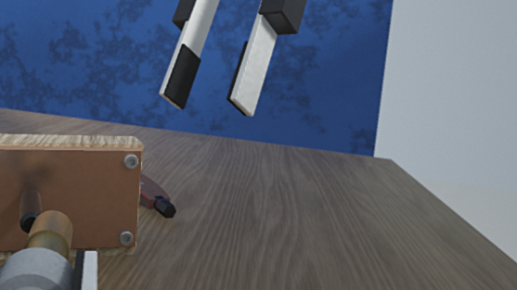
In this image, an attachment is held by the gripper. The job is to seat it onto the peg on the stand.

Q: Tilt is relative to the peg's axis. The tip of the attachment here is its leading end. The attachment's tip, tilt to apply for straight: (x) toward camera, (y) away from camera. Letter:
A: x
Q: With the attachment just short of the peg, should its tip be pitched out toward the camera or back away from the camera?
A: Out toward the camera
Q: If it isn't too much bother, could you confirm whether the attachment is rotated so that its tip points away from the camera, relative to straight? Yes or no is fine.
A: Yes
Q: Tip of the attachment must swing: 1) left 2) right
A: 1
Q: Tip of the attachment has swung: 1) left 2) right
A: 2
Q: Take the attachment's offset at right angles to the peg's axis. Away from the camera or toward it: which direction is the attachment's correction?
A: Toward the camera.
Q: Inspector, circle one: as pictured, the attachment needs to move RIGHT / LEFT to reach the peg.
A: Left
